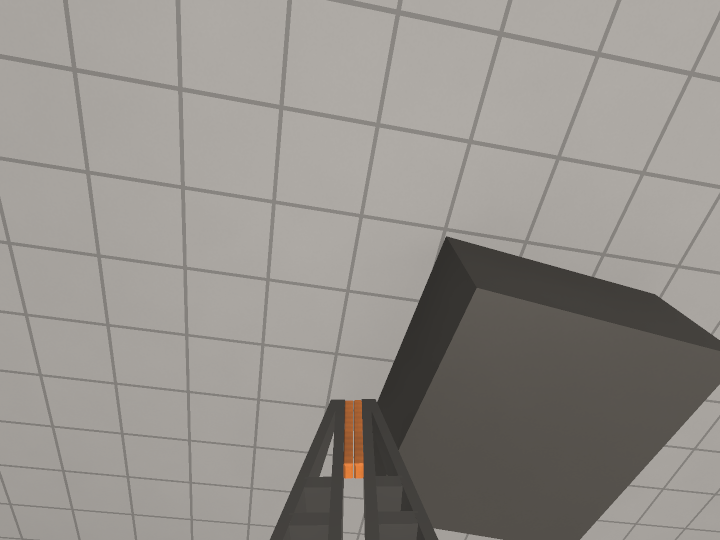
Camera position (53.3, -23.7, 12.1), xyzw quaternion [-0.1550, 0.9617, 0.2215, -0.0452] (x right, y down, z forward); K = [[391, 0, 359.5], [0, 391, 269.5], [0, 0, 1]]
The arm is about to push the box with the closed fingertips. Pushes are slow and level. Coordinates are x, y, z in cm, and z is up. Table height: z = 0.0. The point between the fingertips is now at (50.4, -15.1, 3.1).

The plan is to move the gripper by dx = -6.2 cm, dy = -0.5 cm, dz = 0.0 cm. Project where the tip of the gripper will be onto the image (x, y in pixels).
(538, 438)

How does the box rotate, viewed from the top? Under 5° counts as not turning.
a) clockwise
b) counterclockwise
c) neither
c
